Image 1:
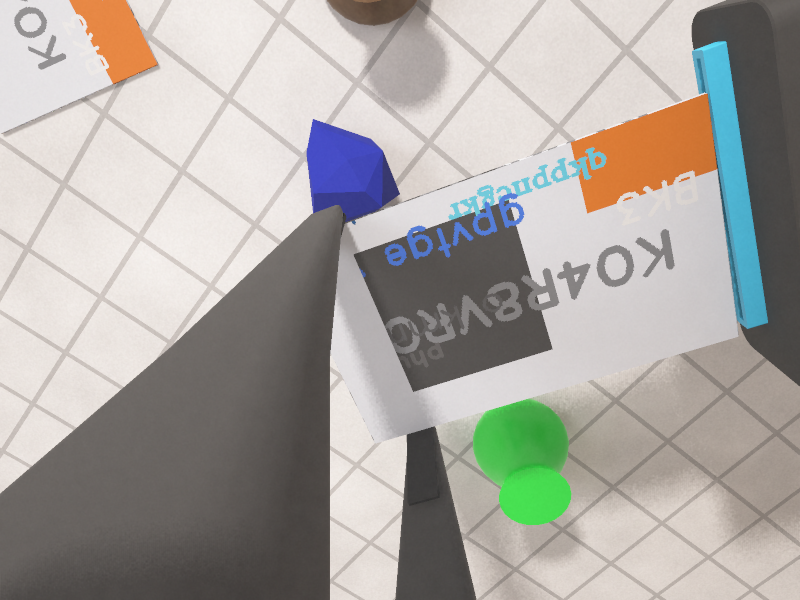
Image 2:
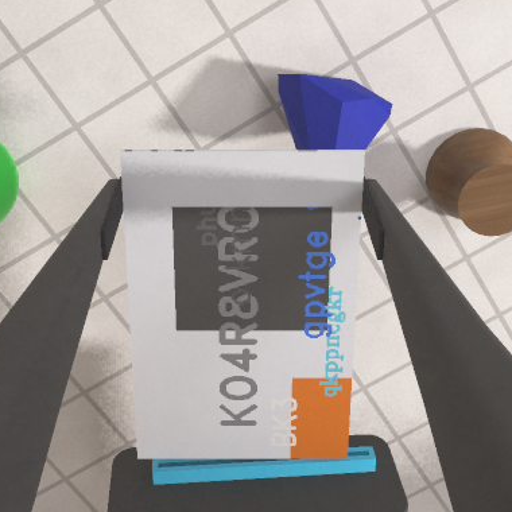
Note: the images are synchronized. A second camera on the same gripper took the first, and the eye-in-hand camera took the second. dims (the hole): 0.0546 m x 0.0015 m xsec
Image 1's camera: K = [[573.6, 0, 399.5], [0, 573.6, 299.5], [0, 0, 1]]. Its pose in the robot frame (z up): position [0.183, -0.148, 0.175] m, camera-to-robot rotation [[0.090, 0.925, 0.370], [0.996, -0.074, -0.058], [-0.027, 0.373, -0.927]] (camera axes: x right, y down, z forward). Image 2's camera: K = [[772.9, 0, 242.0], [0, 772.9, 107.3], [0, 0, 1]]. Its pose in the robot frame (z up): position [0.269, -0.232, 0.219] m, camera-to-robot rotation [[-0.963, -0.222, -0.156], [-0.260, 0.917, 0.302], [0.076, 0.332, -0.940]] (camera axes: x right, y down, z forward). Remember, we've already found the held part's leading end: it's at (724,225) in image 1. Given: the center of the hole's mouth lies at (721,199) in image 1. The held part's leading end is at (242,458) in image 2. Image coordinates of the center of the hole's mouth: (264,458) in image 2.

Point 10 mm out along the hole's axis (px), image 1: (670,216)
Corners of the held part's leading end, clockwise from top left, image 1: (706,99), (709,100), (738,331), (736,329)
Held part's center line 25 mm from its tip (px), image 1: (600,265)
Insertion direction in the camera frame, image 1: [0.94, -0.31, -0.15]
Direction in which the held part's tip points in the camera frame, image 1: [0.94, -0.31, -0.15]
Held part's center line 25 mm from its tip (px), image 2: (242,378)
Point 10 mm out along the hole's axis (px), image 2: (264,427)
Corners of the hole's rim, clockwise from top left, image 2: (161,462), (365,450), (366,455), (161,467)
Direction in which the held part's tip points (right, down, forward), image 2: [0.00, 0.94, 0.33]
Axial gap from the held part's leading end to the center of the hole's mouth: 0.2 mm
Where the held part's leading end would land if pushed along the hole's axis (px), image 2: (242,458)
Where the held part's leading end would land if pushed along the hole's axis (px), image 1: (724,225)
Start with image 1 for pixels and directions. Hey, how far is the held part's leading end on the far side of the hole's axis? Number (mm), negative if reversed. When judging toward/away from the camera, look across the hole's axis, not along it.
2.6
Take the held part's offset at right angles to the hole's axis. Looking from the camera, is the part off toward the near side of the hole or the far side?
Far side
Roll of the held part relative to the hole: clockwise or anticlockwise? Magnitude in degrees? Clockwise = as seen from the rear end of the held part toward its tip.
4° clockwise
